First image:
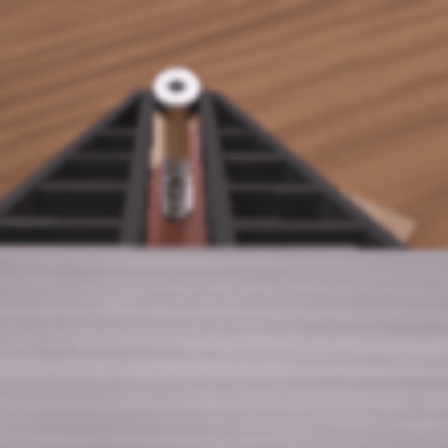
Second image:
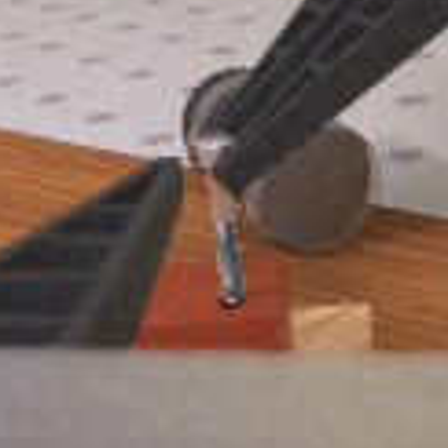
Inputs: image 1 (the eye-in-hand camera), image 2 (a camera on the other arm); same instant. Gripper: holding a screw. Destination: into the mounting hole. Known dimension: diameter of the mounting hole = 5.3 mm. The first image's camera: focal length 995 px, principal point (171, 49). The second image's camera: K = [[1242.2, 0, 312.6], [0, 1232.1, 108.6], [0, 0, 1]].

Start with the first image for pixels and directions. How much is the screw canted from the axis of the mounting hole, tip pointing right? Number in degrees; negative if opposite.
0.1
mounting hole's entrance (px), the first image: (175, 208)
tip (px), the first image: (175, 209)
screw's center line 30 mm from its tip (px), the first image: (176, 106)
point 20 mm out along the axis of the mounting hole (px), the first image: (176, 143)
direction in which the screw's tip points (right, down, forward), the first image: [0.00, 0.71, 0.71]
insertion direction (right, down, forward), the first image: [0.00, 0.71, 0.71]
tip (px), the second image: (234, 295)
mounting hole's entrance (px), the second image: (231, 301)
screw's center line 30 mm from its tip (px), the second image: (217, 163)
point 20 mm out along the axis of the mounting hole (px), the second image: (219, 214)
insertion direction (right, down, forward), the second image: [0.10, 0.95, 0.30]
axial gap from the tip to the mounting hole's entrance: 1 mm
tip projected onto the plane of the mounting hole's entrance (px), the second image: (234, 300)
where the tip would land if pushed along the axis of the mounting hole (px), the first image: (175, 212)
